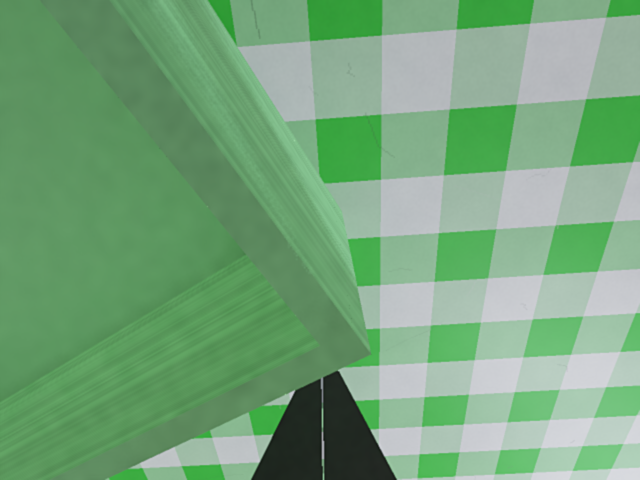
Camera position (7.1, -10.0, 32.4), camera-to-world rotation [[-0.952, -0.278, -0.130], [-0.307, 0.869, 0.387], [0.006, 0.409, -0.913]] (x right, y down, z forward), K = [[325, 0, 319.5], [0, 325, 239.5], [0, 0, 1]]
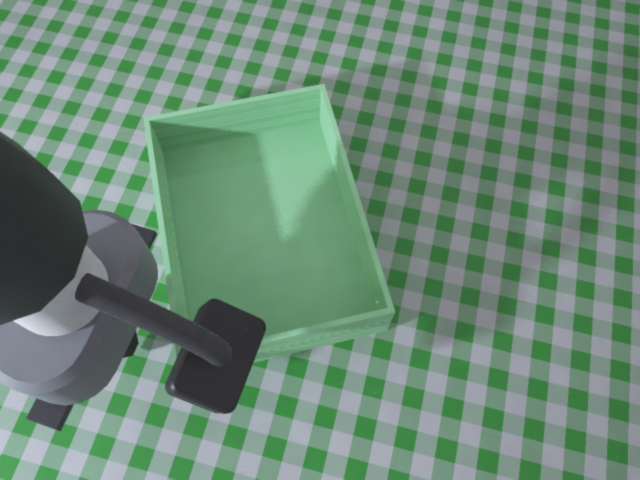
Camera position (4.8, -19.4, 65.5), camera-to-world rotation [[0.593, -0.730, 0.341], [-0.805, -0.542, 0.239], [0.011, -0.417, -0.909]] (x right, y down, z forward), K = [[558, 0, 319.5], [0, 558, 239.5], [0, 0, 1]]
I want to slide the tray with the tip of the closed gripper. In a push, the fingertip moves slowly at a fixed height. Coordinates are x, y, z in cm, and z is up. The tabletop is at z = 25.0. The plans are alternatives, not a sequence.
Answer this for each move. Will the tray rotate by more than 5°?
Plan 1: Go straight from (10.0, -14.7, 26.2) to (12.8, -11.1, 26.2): No.
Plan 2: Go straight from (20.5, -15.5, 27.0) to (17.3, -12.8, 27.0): Yes.
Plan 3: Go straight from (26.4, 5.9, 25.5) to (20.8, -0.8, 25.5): No.
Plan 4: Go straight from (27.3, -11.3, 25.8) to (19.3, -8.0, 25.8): Yes.
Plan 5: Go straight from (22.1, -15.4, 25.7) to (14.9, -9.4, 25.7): Yes.
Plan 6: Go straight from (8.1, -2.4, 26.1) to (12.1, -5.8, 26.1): Yes.
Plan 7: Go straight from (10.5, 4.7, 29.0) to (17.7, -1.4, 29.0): Yes.
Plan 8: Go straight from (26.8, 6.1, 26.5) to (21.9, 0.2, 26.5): No.
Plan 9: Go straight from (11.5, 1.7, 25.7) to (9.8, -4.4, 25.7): Yes.
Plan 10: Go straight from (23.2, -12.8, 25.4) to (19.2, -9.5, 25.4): Yes.
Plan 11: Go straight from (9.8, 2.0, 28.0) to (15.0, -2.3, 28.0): No.
